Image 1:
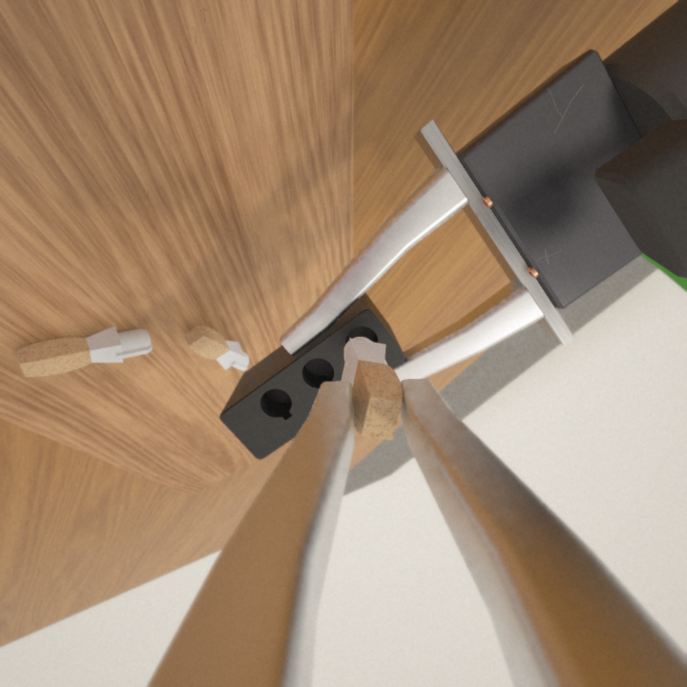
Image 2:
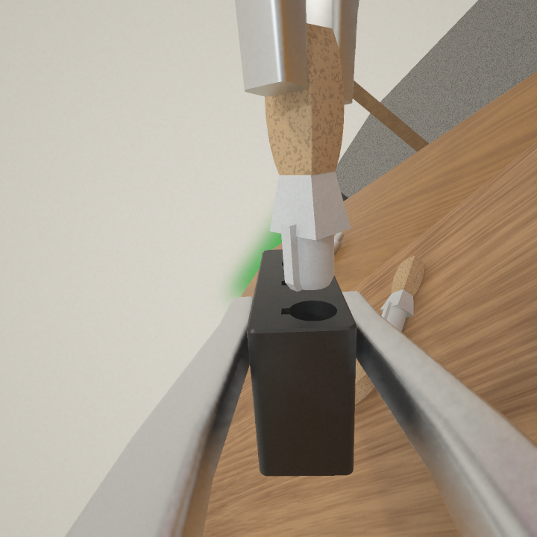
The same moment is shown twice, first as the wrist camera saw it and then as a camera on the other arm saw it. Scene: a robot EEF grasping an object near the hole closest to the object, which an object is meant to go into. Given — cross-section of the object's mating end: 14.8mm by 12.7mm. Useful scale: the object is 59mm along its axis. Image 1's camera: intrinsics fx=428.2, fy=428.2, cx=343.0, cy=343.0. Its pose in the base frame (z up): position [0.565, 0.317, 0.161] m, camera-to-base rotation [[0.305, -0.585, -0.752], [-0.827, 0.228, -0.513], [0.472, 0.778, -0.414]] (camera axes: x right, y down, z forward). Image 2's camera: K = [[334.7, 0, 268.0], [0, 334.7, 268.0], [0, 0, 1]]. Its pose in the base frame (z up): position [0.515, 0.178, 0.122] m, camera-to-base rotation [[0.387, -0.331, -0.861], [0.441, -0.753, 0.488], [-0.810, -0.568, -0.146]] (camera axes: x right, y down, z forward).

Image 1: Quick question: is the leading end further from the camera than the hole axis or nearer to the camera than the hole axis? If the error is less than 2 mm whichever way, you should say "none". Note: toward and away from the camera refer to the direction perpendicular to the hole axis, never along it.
none
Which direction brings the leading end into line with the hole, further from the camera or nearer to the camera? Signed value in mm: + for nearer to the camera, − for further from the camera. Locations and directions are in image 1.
+1
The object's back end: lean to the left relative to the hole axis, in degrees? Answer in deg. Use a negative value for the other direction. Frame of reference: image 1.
-3
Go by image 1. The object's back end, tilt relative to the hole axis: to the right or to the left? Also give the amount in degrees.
3 deg right
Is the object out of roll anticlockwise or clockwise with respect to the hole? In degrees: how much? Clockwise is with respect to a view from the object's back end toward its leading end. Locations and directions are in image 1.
42 deg anticlockwise
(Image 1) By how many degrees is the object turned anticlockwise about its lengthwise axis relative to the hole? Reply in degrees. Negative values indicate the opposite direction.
+42
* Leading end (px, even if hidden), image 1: (359, 350)
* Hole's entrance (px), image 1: (361, 342)
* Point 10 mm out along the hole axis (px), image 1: (363, 349)
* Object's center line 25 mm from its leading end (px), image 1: (366, 373)
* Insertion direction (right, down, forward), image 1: [-0.02, -0.29, 0.96]
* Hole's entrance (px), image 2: (312, 310)
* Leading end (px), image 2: (311, 282)
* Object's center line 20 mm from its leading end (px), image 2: (308, 211)
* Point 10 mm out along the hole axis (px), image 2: (311, 276)
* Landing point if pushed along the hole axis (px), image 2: (312, 307)
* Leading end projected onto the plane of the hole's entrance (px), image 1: (358, 344)
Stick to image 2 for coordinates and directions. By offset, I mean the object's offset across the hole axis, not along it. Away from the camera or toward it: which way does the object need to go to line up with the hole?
toward
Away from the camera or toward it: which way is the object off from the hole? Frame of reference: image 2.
away
